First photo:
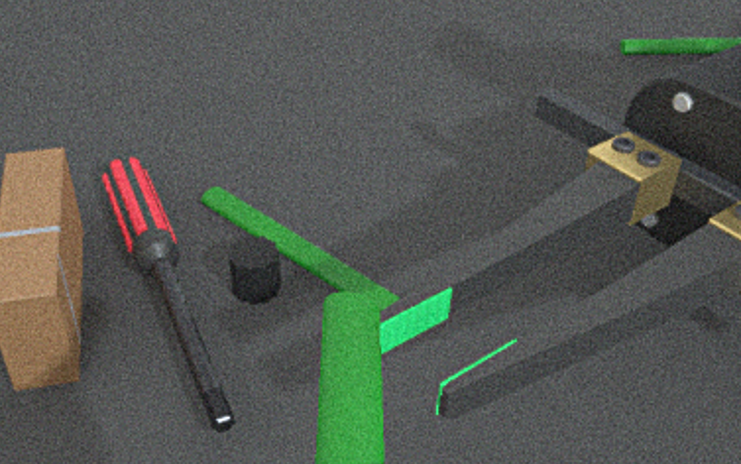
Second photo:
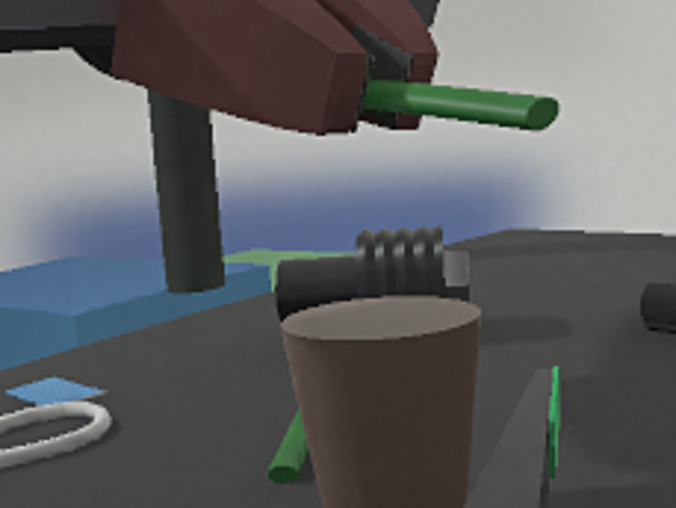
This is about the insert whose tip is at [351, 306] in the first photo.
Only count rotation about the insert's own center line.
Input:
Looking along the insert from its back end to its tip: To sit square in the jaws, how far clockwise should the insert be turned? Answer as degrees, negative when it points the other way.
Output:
-17
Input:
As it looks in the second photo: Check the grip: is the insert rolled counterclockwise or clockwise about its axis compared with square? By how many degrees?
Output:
17° counterclockwise
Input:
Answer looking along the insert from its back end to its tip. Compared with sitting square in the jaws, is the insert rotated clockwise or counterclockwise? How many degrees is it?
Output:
17° clockwise
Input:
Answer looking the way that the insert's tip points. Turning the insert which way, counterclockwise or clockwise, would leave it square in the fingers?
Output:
Counterclockwise
